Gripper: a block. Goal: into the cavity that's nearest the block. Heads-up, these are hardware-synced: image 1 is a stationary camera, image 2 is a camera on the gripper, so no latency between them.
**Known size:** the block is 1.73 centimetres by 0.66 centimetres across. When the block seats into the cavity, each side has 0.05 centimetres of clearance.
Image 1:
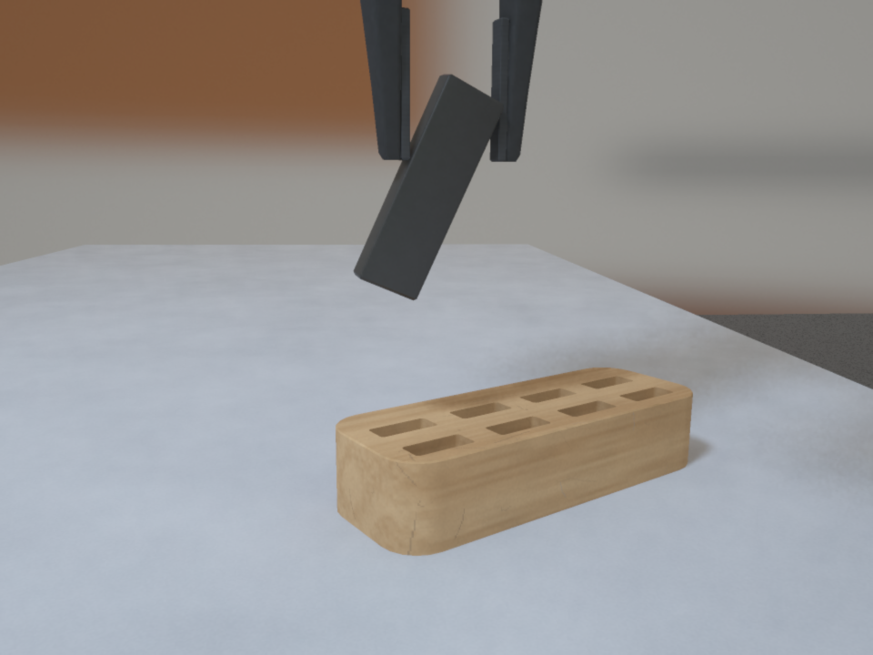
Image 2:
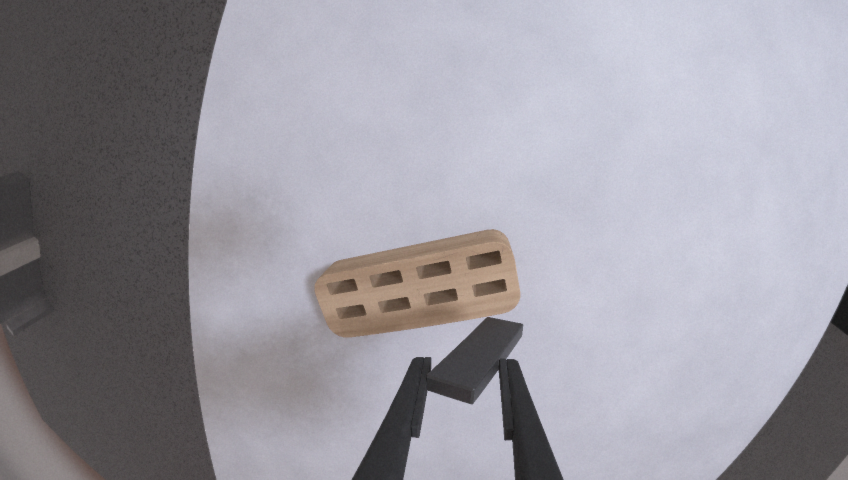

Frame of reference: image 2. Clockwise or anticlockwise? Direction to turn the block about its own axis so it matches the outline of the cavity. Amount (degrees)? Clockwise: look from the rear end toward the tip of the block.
13 degrees anticlockwise

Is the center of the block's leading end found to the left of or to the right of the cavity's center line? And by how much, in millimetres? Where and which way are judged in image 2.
4.8 mm right

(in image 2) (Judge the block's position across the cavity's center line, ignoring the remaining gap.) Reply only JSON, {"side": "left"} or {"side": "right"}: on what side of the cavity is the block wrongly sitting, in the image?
{"side": "right"}

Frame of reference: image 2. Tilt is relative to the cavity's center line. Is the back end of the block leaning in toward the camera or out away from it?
toward

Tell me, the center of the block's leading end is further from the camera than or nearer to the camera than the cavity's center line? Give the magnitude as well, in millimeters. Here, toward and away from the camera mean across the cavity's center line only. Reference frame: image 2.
1.6 mm further

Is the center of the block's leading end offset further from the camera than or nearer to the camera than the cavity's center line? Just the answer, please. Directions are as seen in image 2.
Further

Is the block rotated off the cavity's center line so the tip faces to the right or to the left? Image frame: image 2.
Right

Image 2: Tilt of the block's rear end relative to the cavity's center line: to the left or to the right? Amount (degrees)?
22 degrees left

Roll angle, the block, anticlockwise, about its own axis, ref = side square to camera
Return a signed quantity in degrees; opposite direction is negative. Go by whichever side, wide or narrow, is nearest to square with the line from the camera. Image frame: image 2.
31
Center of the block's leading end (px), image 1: (384, 287)
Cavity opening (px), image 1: (403, 427)
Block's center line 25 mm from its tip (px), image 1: (423, 199)
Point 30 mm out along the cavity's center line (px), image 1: (403, 318)
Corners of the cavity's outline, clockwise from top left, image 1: (367, 429), (423, 417), (438, 424), (382, 437)
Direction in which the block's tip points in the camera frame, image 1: [-0.42, 0.90, 0.11]
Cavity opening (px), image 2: (489, 288)
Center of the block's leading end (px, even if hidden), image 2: (504, 326)
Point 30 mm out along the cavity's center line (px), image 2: (492, 315)
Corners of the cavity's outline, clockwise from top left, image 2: (471, 285), (504, 278), (507, 291), (474, 297)
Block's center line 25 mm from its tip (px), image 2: (483, 350)
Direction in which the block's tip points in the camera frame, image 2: [0.51, -0.18, 0.84]
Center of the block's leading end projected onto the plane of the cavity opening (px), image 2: (498, 289)
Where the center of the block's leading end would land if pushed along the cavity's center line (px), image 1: (385, 428)
